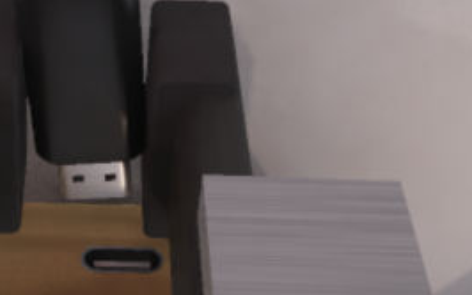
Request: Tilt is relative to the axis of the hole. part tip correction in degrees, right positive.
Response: -5
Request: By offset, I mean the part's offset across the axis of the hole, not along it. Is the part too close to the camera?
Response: No.
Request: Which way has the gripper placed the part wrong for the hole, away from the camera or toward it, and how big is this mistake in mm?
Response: Away from the camera, 4 mm.
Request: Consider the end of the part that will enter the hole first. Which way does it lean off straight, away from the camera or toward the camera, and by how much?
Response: Toward the camera, 4°
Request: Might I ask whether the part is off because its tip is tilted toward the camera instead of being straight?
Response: Yes
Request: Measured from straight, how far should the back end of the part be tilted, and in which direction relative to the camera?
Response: 4°, toward the camera
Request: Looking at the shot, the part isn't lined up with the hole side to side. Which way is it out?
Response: Left
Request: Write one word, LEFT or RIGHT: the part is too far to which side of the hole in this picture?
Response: LEFT
